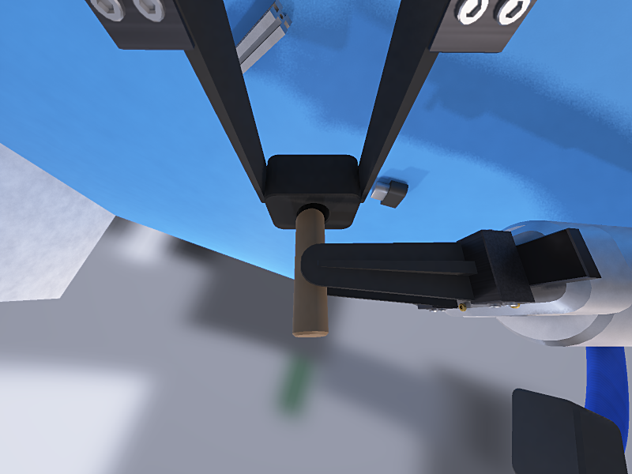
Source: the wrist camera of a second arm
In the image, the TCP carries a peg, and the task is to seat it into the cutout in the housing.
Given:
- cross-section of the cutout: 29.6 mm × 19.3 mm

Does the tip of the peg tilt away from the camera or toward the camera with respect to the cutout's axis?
Away
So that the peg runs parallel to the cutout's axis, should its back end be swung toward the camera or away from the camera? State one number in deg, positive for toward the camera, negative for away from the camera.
-6
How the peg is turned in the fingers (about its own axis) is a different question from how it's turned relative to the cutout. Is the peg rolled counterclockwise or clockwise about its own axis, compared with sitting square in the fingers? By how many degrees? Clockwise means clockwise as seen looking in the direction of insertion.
Clockwise, 1°
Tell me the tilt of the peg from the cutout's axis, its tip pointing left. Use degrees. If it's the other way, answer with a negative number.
0
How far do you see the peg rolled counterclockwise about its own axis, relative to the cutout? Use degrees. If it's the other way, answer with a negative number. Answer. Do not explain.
-8
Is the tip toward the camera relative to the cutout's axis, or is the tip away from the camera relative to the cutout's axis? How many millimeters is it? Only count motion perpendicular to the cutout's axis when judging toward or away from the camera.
0.0 mm
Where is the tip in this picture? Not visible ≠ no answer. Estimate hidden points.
(309, 220)
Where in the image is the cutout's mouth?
(313, 216)
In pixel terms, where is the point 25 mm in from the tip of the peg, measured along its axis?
(310, 257)
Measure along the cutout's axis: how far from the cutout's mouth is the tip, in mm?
2.7 mm
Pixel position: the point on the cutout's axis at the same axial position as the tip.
(313, 220)
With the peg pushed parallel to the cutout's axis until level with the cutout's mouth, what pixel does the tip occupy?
(309, 216)
